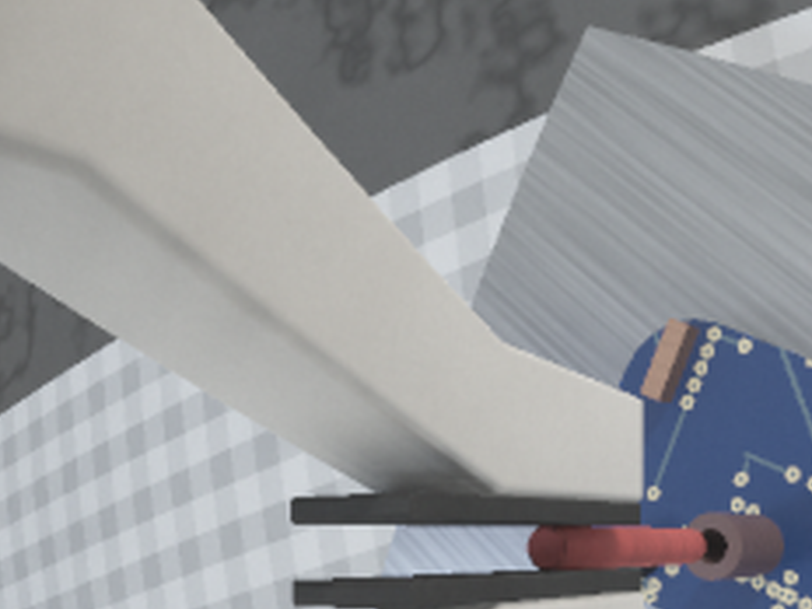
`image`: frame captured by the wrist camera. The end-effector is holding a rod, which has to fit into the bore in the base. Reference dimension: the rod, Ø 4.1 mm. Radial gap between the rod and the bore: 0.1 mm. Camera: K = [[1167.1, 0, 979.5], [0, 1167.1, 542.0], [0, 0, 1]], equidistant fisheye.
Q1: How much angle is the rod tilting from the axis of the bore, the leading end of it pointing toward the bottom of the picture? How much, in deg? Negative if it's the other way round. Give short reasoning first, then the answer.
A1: Leading end at (690, 546)
30 mm back along its center line: (572, 547)
If it were straight, that would be at (547, 548)
The difference has a component of 0.3 px toward the top of the picture
At about 10.93 px/mm, that's 0.3 / 10.93 = 0.0 mm
Its back end leans asin(0.0 / 30) = 0° that way
Answer: 0
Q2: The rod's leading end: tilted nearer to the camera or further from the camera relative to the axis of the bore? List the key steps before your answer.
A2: Leading end at (690, 546)
30 mm back along its center line: (572, 547)
If it were straight, that would be at (547, 548)
The difference has a component of 23.8 px nearer to the camera
At about 8.98 px/mm, that's 23.8 / 8.98 = 2.7 mm
Its back end leans asin(2.7 / 30) = 5° that way, so its leading end points further from the camera
Answer: Further
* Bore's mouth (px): (711, 546)
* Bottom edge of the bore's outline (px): (711, 564)
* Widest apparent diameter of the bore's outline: 36 px
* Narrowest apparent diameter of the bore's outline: 32 px
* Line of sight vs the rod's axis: 21°
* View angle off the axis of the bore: 25°
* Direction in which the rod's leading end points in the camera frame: [0.13, 0.00, 0.99]
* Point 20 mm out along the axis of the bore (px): (629, 547)
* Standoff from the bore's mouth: 5.7 mm
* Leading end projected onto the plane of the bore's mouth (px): (711, 546)
